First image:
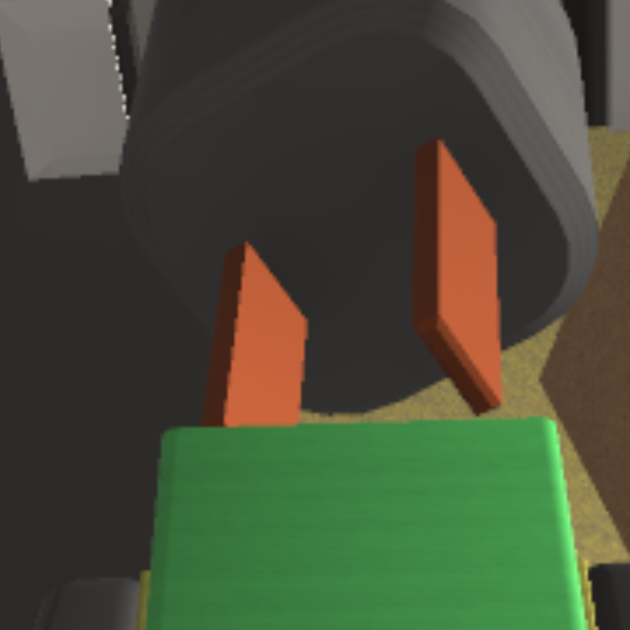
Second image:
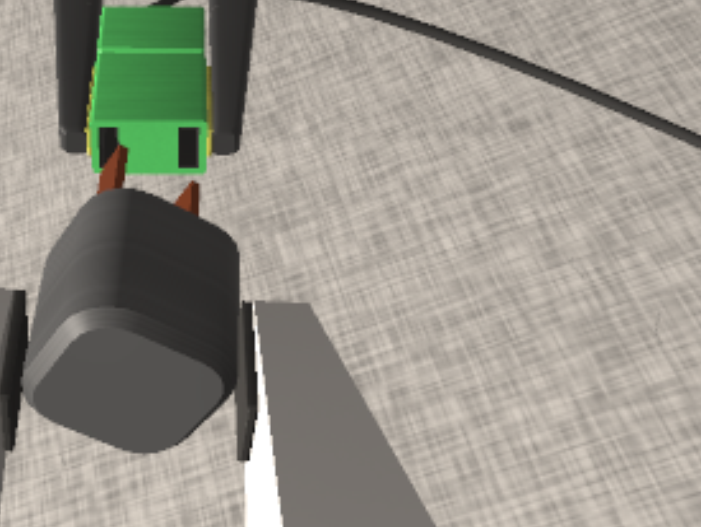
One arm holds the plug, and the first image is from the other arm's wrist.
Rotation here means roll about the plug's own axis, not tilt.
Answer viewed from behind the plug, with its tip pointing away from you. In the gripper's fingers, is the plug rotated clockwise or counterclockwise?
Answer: Clockwise
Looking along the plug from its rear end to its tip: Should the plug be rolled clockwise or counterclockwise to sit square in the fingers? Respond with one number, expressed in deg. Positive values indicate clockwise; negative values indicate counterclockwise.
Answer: -27
